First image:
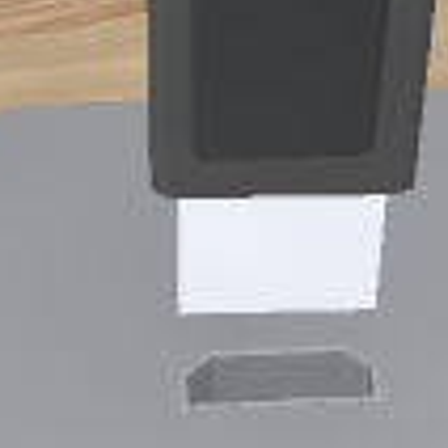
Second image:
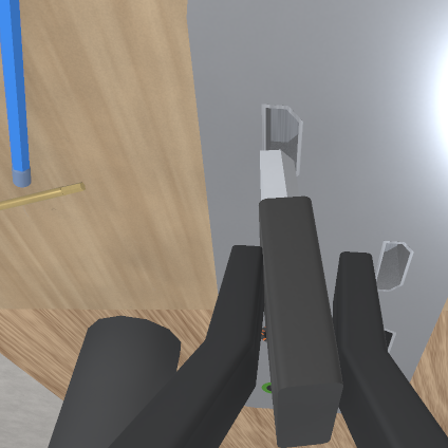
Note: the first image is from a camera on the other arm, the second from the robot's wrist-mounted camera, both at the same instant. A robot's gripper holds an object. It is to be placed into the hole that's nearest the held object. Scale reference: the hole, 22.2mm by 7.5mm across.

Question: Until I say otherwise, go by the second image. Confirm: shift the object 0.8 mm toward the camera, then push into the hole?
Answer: No. That move goes the wrong way. Swing the object's rear end 10° left, pivoting on its tip. Shift the object 0.8 mm away from the camera. Then guide it straight in.
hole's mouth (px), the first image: (279, 377)
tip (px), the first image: (274, 294)
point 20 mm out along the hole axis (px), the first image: (282, 255)
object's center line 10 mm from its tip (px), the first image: (278, 219)
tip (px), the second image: (276, 186)
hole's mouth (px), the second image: (281, 147)
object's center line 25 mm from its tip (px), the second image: (288, 278)
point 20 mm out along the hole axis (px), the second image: (275, 208)
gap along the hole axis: 14.0 mm
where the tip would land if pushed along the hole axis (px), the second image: (281, 145)
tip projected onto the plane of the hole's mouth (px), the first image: (272, 378)
